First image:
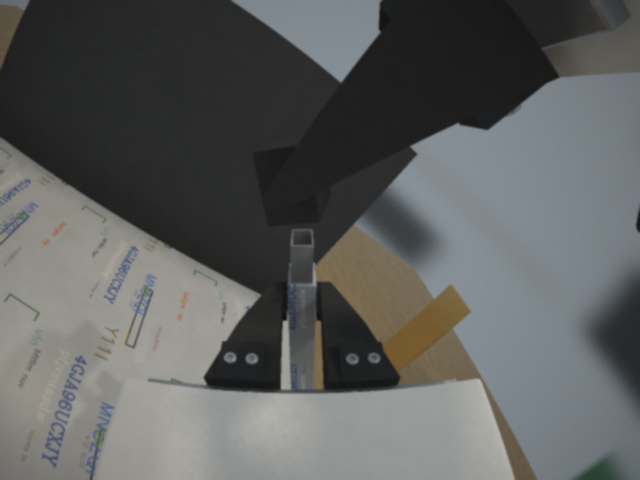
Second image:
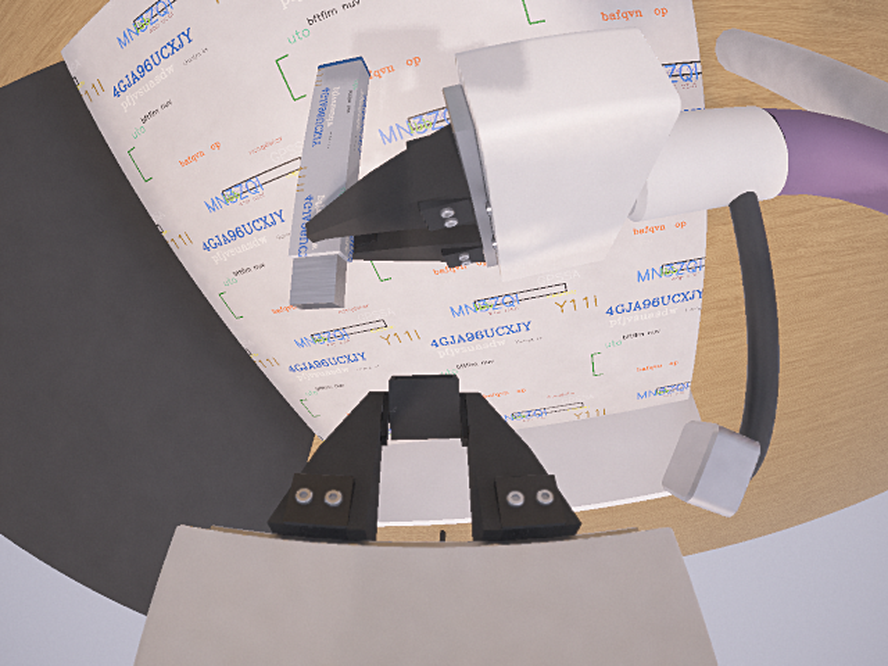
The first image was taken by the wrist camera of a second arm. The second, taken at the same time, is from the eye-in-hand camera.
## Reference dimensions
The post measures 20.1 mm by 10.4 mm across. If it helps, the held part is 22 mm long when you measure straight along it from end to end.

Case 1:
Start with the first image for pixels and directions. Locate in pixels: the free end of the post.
[302, 237]

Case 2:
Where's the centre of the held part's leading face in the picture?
[302, 210]

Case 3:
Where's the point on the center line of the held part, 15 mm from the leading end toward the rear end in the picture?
[294, 163]

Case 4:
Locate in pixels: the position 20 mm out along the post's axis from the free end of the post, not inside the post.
[302, 196]

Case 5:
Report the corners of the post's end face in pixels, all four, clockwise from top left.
[292, 229], [312, 229], [313, 246], [290, 246]

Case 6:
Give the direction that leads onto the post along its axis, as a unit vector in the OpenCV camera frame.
[-0.03, 0.92, 0.40]

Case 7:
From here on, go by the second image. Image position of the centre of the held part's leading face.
[423, 376]

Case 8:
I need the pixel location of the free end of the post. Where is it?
[316, 306]

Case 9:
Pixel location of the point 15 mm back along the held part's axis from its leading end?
[424, 417]

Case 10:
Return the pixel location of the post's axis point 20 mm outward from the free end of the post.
[314, 355]

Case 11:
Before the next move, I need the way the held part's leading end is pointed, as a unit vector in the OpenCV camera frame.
[-0.02, -1.00, -0.01]

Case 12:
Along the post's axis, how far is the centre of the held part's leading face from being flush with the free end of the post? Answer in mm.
28.2 mm

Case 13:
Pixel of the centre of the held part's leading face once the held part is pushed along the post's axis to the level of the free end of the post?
[424, 301]

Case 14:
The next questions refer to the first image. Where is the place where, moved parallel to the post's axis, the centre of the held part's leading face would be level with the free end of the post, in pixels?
[301, 287]

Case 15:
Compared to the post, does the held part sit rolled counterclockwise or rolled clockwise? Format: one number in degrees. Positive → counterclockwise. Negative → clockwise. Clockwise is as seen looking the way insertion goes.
-12

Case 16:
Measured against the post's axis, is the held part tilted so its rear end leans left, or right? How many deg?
10° left

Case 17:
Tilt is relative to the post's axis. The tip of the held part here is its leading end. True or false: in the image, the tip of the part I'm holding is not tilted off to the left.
True

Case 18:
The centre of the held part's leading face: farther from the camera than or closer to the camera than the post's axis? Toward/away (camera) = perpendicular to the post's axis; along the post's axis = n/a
Closer

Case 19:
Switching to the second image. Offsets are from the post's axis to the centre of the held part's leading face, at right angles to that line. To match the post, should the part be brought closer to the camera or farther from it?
Farther
